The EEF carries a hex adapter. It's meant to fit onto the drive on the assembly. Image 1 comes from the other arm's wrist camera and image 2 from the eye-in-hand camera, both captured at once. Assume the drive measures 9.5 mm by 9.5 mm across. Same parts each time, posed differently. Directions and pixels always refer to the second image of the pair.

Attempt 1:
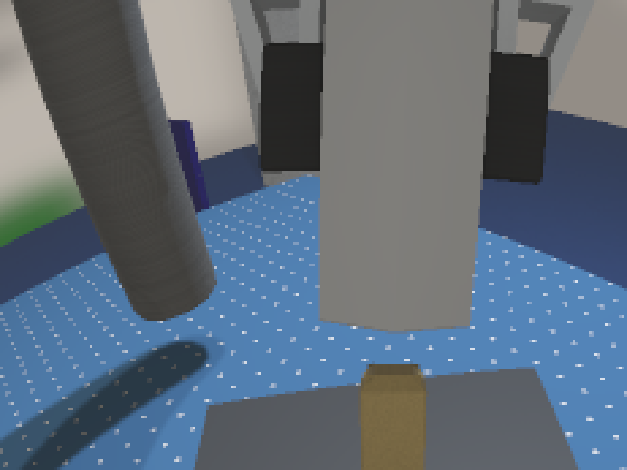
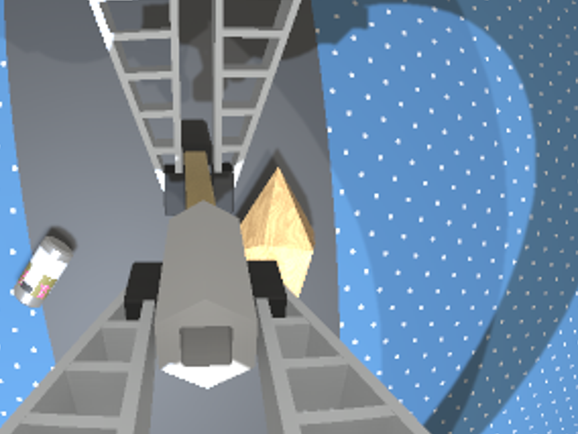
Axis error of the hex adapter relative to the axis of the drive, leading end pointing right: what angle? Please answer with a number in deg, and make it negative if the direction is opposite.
2.4
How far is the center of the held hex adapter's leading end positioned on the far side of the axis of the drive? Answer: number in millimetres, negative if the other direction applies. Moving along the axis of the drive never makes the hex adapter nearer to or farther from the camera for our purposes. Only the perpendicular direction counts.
-4.1
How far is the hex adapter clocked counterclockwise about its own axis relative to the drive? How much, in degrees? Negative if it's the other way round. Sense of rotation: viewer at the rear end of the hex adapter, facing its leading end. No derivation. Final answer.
0.0
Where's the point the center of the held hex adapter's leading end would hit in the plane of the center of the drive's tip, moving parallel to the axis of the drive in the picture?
[202, 222]
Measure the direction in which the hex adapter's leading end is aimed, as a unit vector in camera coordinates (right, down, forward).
[-0.03, -0.46, 0.89]

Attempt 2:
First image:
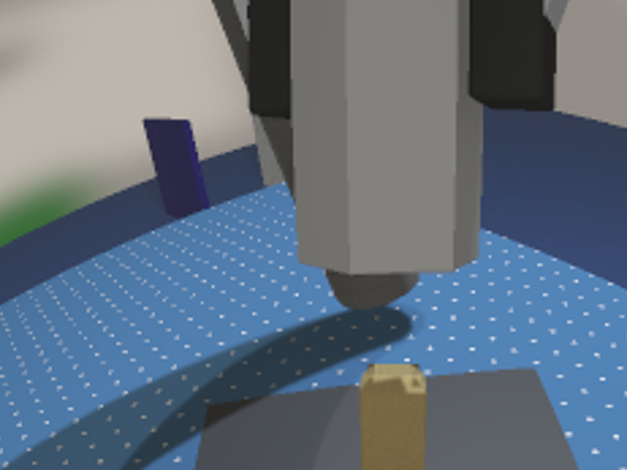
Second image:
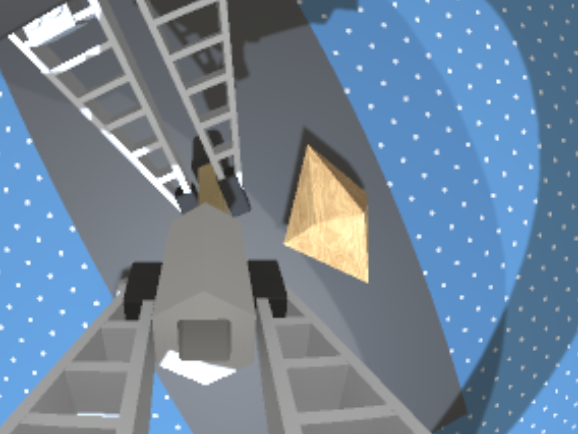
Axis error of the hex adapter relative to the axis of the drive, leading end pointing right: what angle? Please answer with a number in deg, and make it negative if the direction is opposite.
0.9
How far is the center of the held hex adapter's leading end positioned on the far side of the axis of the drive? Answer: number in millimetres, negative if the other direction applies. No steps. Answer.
-9.9
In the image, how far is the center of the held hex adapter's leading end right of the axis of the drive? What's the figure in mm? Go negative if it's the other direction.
-3.2
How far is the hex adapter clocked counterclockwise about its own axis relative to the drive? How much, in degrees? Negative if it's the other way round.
-22.0
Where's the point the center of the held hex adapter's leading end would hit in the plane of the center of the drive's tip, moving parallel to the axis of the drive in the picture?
[205, 214]
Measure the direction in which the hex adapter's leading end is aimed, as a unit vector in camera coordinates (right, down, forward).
[-0.01, -0.42, 0.91]

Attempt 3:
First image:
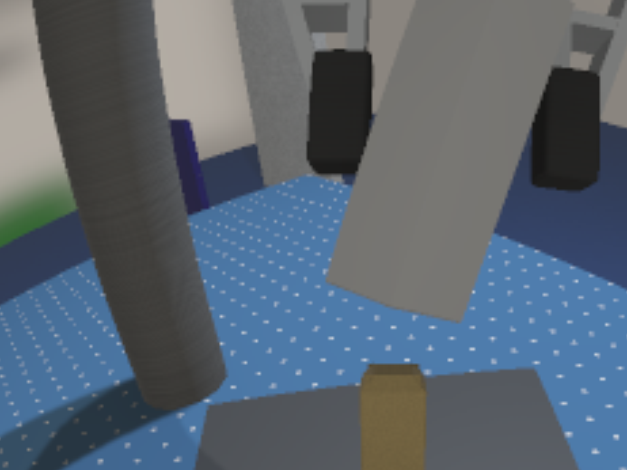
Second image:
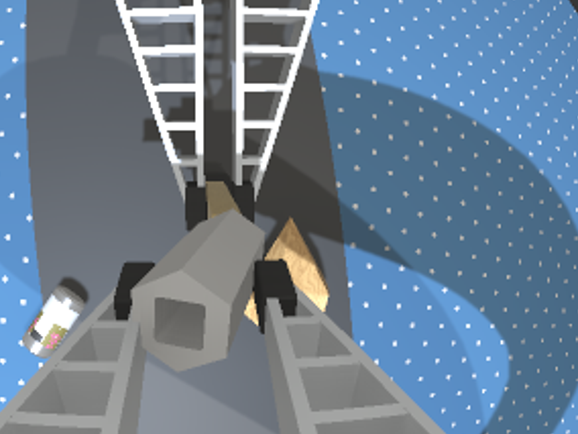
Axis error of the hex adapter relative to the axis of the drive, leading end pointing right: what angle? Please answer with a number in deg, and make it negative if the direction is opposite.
16.5
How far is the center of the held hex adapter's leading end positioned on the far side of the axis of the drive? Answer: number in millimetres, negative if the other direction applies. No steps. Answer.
1.3
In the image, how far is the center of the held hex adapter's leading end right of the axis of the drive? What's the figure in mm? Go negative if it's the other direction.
-0.8
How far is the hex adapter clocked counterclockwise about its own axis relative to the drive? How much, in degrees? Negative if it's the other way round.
-4.8
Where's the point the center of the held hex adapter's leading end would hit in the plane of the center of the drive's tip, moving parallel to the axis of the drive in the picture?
[226, 236]
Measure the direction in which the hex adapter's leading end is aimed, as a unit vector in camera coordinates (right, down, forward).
[0.23, -0.31, 0.92]

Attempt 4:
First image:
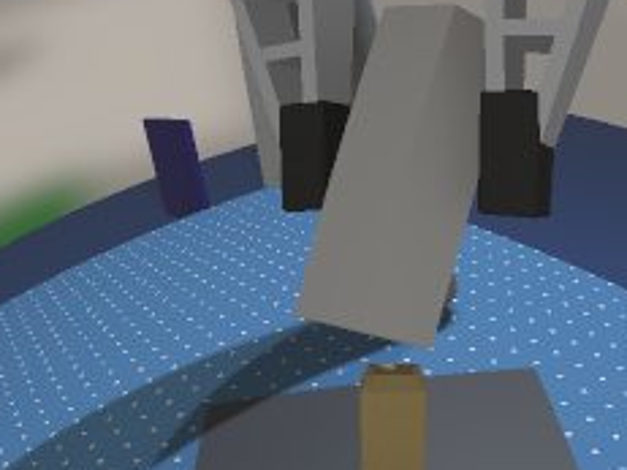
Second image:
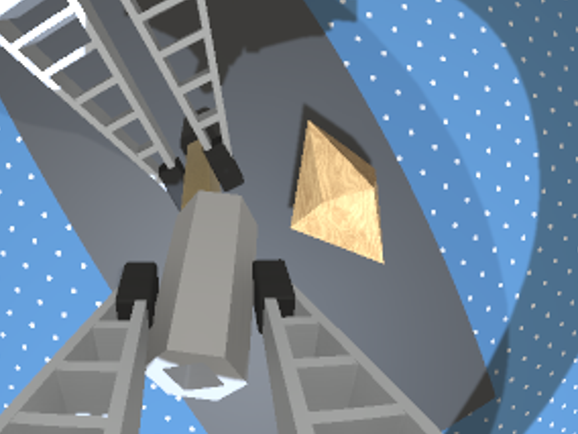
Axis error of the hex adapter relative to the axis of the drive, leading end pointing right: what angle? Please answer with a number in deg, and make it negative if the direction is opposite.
8.2
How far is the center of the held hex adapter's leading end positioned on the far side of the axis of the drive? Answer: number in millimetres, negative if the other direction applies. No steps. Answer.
-1.3
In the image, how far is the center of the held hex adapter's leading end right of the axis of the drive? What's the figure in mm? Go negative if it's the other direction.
4.0
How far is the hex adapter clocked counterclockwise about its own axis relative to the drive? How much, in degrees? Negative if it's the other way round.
-1.3
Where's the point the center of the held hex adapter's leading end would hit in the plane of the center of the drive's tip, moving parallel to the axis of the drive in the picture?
[216, 211]
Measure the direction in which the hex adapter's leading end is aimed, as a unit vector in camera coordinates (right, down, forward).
[0.10, -0.71, 0.69]
